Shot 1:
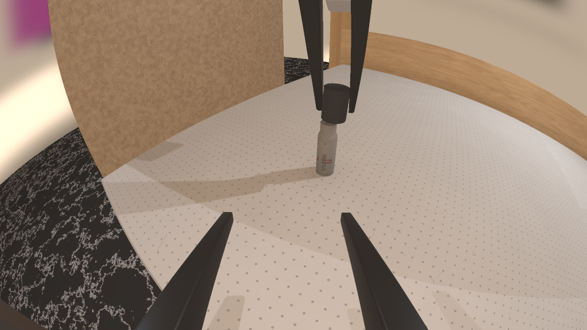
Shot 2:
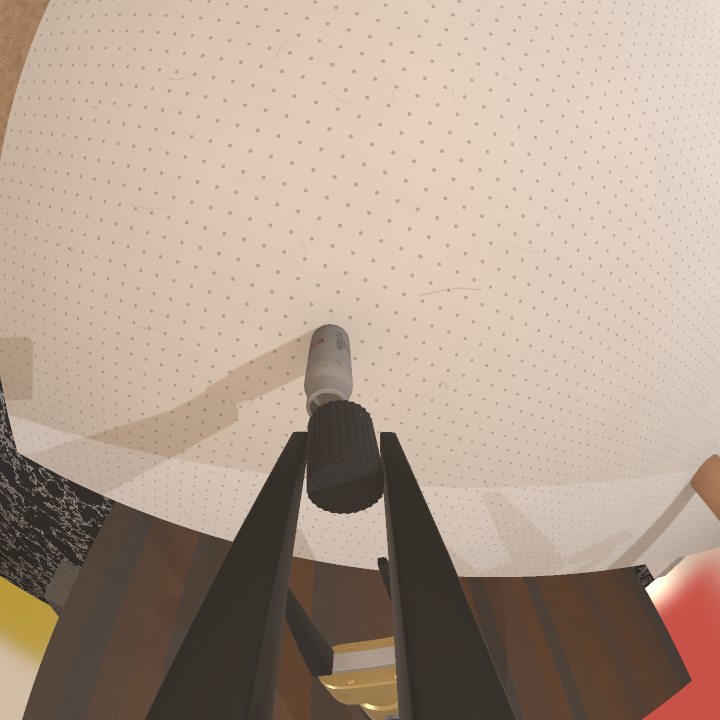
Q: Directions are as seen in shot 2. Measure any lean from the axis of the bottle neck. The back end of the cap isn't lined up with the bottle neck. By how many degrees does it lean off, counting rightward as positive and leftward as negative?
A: +3°

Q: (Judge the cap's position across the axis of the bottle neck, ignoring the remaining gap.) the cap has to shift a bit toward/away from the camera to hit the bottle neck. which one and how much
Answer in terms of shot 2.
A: toward, 3.8 mm

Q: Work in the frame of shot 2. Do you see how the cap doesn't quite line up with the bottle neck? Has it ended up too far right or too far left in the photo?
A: It's ended up too far right.
